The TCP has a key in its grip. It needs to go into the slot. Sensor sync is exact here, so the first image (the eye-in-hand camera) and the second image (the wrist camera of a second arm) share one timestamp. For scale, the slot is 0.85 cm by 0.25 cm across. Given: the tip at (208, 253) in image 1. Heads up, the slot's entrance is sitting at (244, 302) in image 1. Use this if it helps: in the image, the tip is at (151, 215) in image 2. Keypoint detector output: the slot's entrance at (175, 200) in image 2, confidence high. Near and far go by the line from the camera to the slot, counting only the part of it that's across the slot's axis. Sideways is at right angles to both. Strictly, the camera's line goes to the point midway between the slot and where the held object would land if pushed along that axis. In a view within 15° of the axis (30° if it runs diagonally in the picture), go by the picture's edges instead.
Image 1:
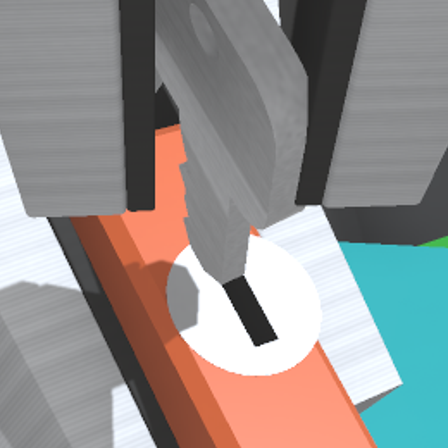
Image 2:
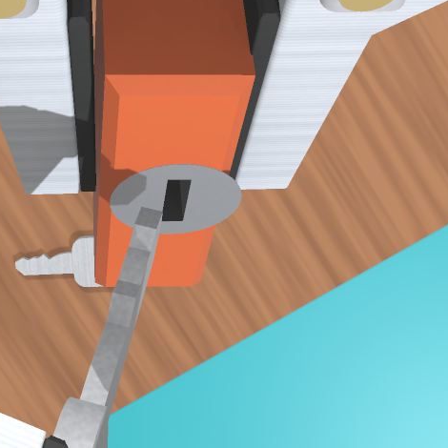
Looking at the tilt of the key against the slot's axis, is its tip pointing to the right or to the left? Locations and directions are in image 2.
Right

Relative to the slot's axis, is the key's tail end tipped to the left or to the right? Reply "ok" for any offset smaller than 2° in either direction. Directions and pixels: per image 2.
Left

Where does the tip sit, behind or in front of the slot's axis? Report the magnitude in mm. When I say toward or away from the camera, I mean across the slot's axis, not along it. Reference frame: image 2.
In front, 4.1 mm

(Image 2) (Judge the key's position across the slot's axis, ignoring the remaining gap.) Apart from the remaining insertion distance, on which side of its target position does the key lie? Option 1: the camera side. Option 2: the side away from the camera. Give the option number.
1

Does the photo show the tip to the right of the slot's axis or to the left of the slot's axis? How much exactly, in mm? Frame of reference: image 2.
Left, 2.6 mm

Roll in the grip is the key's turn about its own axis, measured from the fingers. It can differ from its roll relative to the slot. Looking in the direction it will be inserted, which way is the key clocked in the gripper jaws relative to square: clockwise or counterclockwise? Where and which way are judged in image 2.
Counterclockwise

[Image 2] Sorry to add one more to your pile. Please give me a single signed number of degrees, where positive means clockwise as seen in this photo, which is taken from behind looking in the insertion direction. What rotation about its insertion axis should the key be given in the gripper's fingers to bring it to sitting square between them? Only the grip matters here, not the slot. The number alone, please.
25

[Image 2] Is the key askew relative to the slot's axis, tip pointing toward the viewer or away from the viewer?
Away

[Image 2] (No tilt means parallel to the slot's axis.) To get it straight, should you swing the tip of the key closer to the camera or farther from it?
closer
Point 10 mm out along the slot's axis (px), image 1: (281, 244)
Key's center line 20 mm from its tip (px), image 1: (216, 147)
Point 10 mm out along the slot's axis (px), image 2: (182, 284)
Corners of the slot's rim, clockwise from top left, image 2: (167, 179), (191, 179), (182, 220), (160, 221)
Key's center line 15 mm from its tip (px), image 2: (112, 348)
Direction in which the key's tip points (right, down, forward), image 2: [0.26, -0.81, 0.52]
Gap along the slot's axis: 4.0 mm
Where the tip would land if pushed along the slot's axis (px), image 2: (149, 182)
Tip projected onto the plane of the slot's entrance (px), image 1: (195, 276)
